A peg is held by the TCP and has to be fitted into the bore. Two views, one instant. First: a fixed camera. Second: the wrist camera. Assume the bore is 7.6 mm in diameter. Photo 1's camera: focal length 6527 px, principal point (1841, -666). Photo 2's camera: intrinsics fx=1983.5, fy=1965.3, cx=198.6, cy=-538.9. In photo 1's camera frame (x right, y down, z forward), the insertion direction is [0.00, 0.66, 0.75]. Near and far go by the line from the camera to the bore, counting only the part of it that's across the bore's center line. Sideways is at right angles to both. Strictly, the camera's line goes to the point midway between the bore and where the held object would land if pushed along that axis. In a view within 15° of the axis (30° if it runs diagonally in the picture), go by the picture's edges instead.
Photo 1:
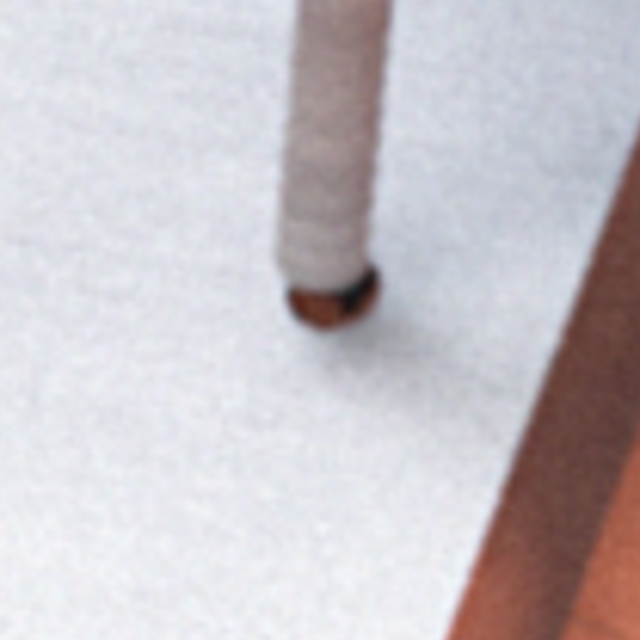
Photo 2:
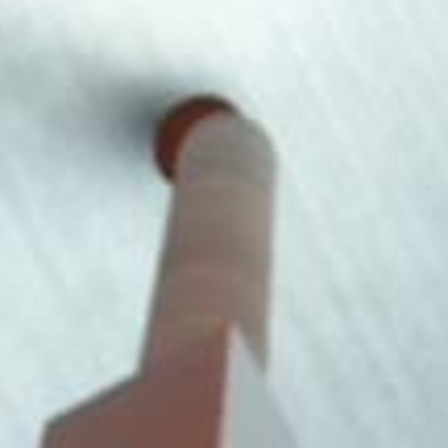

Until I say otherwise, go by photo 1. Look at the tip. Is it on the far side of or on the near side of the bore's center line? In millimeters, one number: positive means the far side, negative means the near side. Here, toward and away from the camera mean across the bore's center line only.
-0.5
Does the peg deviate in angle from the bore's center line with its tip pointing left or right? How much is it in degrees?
Left, 16°
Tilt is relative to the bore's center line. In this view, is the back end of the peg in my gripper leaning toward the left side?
No
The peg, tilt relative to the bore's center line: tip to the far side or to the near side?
Near side
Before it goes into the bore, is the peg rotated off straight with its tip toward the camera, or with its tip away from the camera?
It's rotated with its tip toward the camera.
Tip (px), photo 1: (320, 256)
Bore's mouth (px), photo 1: (333, 289)
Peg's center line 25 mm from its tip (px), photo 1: (344, 7)
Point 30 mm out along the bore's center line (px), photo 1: (264, 64)
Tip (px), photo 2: (227, 162)
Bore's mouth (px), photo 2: (201, 144)
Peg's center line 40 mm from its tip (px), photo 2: (196, 420)
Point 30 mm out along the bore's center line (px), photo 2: (335, 299)
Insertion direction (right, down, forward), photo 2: [-0.27, 0.02, 0.96]
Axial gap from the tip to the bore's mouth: 5.4 mm
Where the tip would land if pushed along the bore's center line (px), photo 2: (207, 139)
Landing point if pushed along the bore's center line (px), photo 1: (332, 296)
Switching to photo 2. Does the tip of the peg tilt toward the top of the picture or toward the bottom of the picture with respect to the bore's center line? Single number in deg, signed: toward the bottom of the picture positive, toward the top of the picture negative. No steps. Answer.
0
